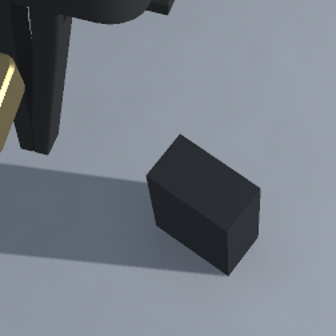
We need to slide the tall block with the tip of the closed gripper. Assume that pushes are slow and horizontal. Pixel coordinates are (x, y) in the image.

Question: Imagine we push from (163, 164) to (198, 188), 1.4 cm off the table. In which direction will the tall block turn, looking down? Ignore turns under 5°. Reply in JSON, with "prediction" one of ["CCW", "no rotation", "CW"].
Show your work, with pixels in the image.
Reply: In the image, it goes mostly right.
The center of mass is at (205, 208). Projected to the push's height, it's at (206, 223).
The push's line passes above the center of mass.
Pushing right, above the center of mass, turns it clockwise.
Answer: {"prediction": "CW"}
